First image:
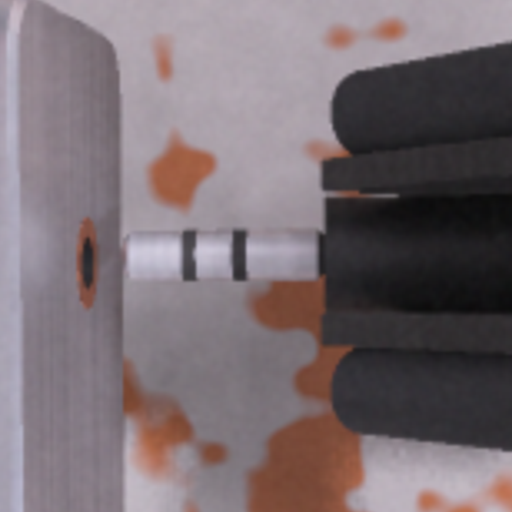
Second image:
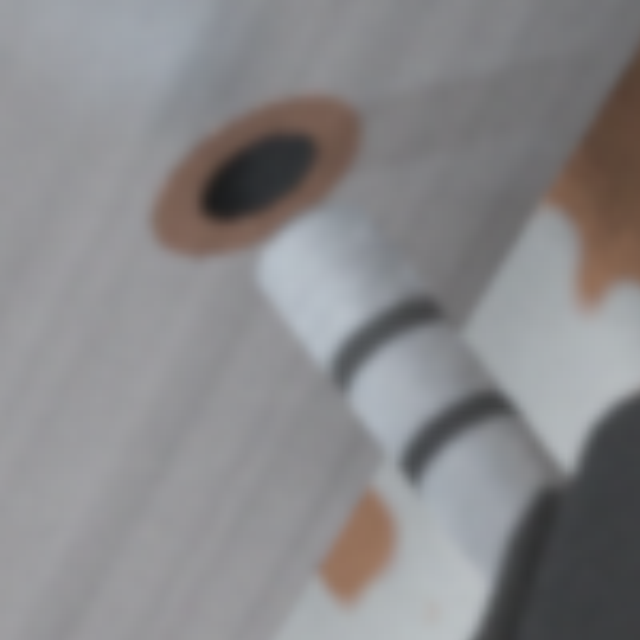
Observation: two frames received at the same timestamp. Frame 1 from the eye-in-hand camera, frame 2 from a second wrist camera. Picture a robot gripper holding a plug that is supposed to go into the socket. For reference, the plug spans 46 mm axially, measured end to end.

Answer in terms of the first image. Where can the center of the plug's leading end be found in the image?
[124, 255]

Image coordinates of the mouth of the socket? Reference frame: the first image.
[87, 263]

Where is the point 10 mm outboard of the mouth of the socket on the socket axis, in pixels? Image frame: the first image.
[227, 262]

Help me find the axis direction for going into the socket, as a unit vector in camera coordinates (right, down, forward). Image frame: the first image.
[-0.98, 0.00, 0.21]

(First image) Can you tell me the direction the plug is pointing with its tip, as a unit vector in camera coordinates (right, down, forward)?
[-0.99, 0.00, 0.17]

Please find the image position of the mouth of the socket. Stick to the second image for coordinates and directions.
[257, 175]

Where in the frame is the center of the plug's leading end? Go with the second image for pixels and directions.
[303, 234]

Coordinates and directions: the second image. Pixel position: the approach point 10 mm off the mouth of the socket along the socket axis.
[439, 432]

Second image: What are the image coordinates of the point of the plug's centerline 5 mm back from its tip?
[400, 362]

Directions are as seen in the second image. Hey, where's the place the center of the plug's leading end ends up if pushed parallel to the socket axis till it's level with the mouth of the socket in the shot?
[254, 164]

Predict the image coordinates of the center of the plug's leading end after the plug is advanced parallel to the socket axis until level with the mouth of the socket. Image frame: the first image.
[85, 256]

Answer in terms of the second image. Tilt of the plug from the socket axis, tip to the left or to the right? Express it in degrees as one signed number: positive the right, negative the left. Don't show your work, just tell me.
-2

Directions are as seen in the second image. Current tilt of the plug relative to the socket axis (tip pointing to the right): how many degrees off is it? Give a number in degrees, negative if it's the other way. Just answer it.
-2
